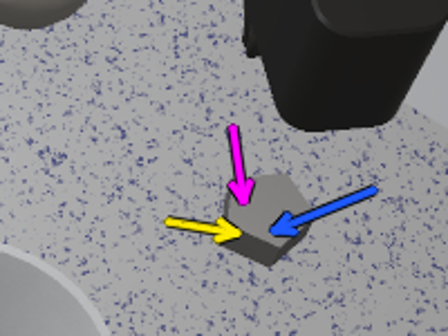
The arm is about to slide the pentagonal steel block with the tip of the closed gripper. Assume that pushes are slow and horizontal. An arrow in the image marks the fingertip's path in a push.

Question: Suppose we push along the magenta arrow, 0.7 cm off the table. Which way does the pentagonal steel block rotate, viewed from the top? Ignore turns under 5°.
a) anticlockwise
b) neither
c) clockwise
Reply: a

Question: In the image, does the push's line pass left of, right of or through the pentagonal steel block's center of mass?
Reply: Left of it

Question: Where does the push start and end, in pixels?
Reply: From (232, 127) to (243, 200)
